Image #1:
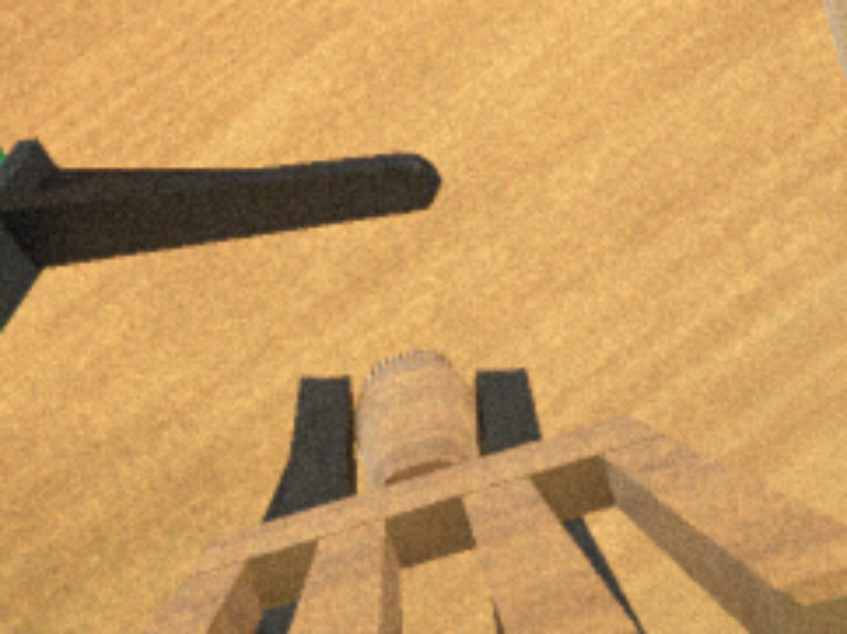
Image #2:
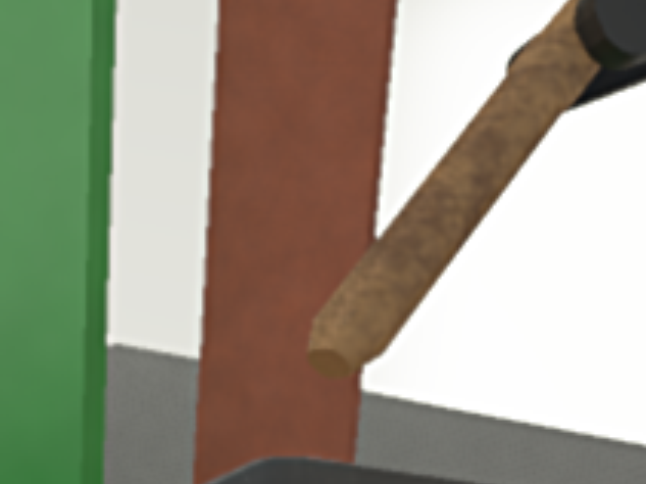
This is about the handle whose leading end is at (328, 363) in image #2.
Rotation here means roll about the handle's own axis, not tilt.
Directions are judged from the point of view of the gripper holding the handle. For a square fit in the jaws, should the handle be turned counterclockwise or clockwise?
Clockwise
